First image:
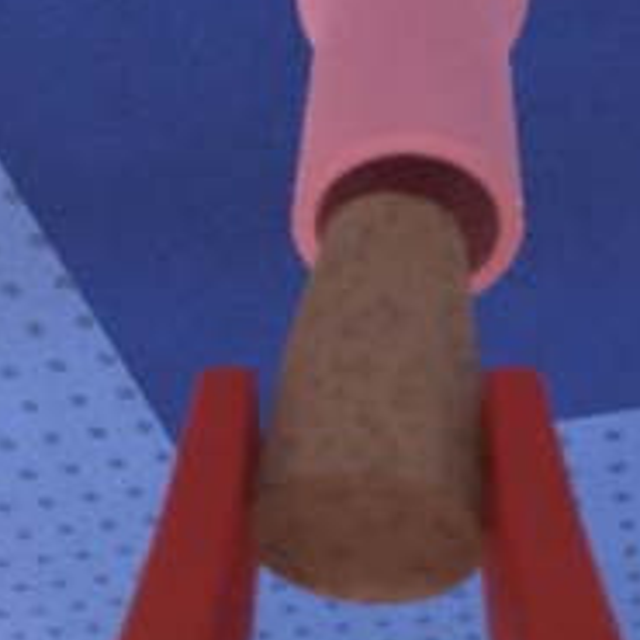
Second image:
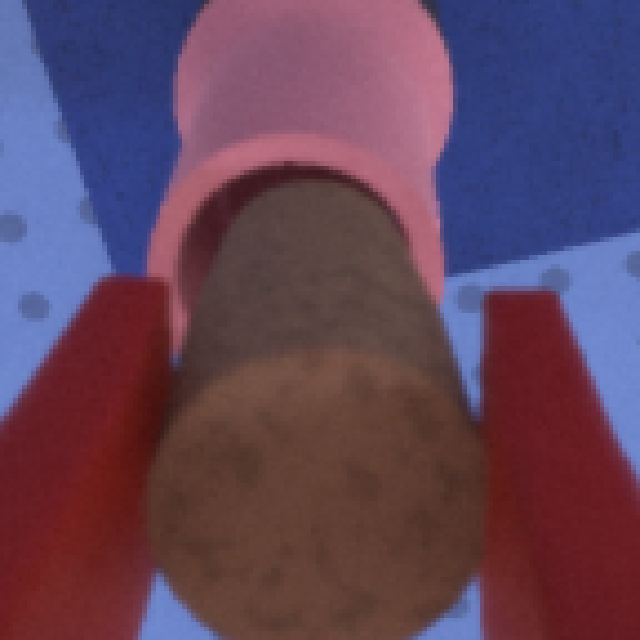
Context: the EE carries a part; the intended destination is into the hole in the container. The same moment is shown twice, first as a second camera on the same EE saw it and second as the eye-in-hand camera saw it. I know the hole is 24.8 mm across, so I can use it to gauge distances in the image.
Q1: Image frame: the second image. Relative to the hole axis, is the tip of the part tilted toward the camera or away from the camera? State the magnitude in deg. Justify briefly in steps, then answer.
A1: If it were straight, the part would be seen about 24° from end-on
It's seen about 22° from end-on
Its tail end leans 24 - 22 = 2° toward the camera, so its tip points away from the camera
=> away, 2°
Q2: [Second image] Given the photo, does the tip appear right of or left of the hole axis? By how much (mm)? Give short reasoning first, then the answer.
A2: Tip at [312, 269], hole at [296, 276]
Gap along the axis ≈ 2.1 mm
Pushed straight in, it lands at [313, 261]
Its miss has a component of 15.6 px right
Scale that way ≈ 9.72 px/mm
Offset = 15.6 / 9.72 = 1.6 mm
=> right, 1.6 mm
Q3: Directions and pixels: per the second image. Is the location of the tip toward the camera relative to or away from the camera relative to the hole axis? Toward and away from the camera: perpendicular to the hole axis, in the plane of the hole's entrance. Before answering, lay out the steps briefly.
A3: The second image: tip at [312, 269], hole at [296, 276]
The first image: tip at [393, 247], hole at [407, 228]
Let g be the gap along the axis, d the offset away from the second image's camera, and s the offset to the right in the second image
s ≈ 1.6 mm
In the second image it looks -0.8 mm out along the axis: 0.41 g + 0.91 d - 0.01 s = -0.8
In the first image it looks 2.6 mm out along the axis: 0.65 g - 0.75 d - 0.06 s = 2.6
Solving: g = 2.1 mm, d = -1.8 mm
=> toward
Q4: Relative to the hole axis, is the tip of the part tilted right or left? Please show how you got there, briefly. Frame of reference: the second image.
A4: Tip at [312, 269]
30 mm back along its center line: [317, 411]
If it were straight, that would be at [301, 419]
The difference has a component of 15.8 px right
At about 12.18 px/mm, that's 15.8 / 12.18 = 1.3 mm
Its tail end leans asin(1.3 / 30) = 2° that way, so its tip points left
=> left
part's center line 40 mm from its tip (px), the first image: [368, 501]
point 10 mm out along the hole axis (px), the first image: [406, 280]
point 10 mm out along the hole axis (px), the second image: [291, 319]
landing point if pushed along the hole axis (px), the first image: [394, 237]
